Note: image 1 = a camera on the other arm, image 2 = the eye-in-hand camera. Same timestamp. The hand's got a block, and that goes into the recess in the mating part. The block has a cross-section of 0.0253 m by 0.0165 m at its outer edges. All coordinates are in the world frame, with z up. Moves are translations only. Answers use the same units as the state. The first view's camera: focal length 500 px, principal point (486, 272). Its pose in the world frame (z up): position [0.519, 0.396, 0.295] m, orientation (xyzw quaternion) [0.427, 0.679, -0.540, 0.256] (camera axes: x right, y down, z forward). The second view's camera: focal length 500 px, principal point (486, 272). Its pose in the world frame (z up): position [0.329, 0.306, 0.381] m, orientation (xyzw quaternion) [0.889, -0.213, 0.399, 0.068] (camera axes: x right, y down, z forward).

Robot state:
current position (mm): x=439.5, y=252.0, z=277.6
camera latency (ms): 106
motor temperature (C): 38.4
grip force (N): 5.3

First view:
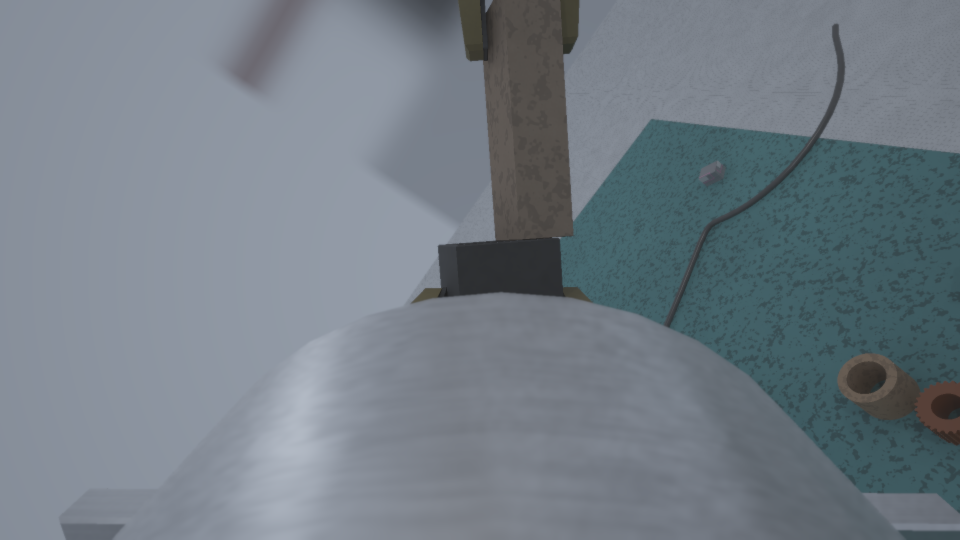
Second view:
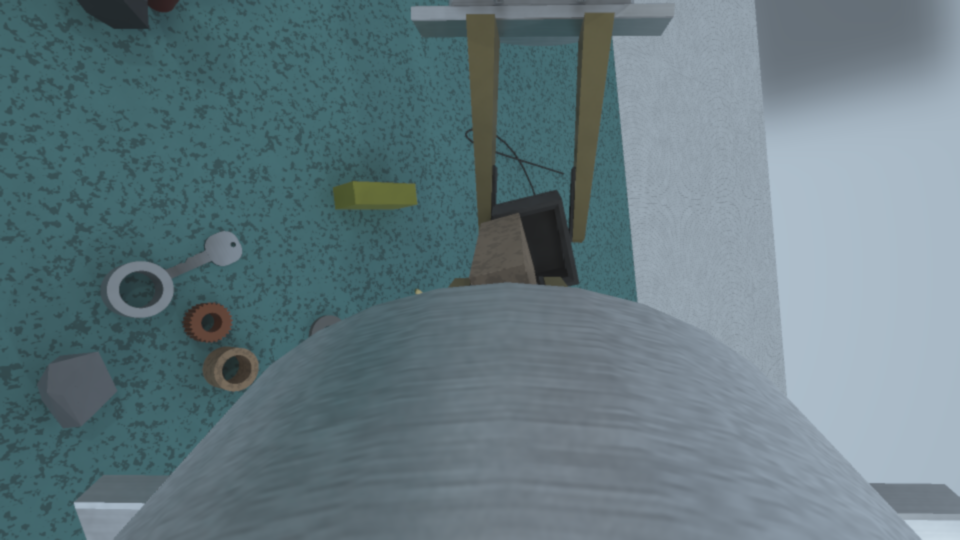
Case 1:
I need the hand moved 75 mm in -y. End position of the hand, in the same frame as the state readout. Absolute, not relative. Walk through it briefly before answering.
Now at x=439.5, y=252.0, z=277.6
Move by x=0.0, y=-75.0, z=0.0
x: 439.5 + 0.0 = 439.5
y: 252.0 - 75.0 = 177.0
z: 277.6 + 0.0 = 277.6
=> x=439.5, y=177.0, z=277.6
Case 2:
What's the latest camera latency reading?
106 ms
